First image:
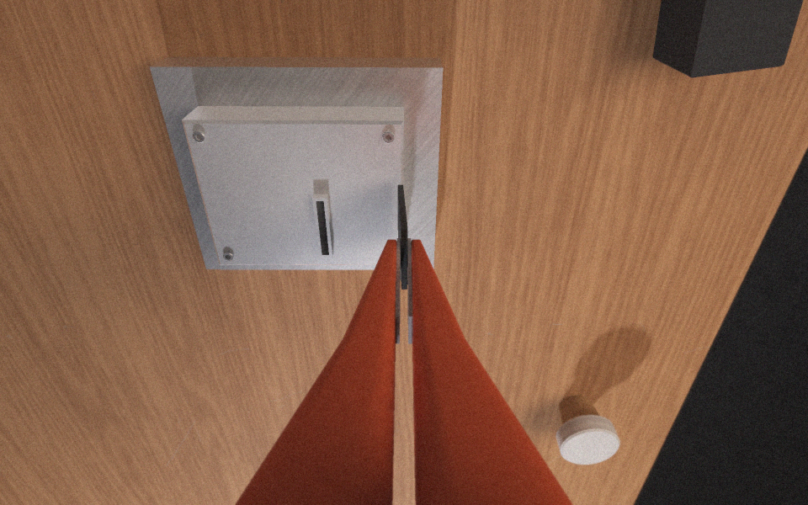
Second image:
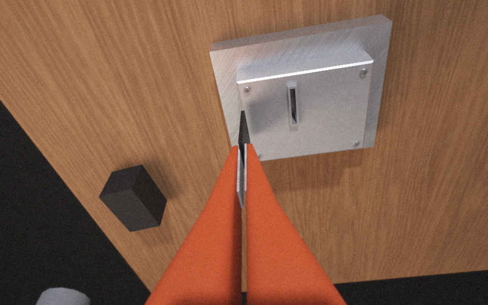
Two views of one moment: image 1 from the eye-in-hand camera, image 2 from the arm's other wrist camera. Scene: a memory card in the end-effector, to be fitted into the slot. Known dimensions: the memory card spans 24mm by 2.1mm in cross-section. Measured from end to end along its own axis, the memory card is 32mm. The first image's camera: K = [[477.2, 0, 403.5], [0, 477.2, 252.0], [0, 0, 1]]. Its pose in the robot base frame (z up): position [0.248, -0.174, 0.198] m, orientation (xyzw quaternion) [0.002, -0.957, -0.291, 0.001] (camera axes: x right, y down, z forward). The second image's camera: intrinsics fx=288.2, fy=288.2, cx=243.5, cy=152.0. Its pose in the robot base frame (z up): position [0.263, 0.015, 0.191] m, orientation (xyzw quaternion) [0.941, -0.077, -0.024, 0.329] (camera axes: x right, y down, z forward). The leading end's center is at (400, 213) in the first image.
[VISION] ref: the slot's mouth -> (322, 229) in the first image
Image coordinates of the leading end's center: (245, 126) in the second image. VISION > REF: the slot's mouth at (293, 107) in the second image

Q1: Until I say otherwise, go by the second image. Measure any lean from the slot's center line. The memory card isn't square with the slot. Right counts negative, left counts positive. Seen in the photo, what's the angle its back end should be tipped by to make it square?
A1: -3°
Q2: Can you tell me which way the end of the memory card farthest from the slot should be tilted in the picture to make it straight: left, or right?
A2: Right
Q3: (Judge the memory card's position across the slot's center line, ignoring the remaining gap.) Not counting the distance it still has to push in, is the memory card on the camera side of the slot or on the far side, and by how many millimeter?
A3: On the far side, 7.7 mm.
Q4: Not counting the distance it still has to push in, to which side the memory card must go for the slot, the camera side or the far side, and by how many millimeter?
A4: To the camera side, 7.7 mm.
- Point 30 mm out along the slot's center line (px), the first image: (310, 274)
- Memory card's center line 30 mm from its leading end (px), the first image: (404, 257)
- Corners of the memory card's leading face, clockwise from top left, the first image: (397, 184), (403, 184), (403, 239), (397, 239)
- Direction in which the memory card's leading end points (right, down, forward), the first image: [-0.05, -0.56, 0.83]
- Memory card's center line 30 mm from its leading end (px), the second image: (244, 157)
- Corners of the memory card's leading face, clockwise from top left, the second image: (241, 110), (244, 110), (250, 141), (247, 142)
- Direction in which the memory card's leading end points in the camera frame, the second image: [0.04, -0.63, 0.78]
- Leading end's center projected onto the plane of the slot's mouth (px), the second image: (245, 125)
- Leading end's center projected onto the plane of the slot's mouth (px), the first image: (400, 211)
